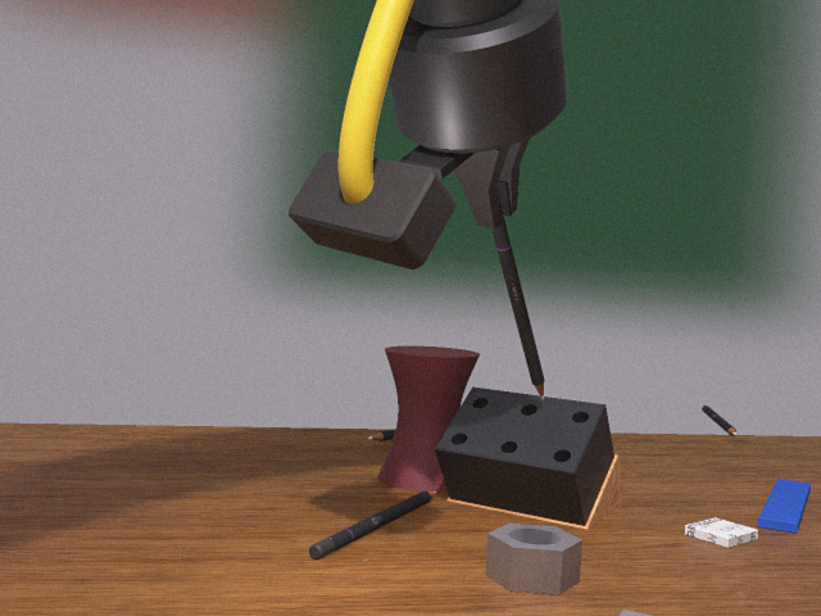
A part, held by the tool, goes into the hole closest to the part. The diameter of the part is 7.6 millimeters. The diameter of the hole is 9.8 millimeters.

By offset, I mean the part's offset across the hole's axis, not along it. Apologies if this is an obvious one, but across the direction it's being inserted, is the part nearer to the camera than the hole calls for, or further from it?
nearer
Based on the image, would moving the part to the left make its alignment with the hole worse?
No
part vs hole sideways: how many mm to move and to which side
9.2 mm, left
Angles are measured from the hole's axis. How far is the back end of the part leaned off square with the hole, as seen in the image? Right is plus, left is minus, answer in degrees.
-1.5°
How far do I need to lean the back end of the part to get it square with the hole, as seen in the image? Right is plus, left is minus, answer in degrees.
1.5°
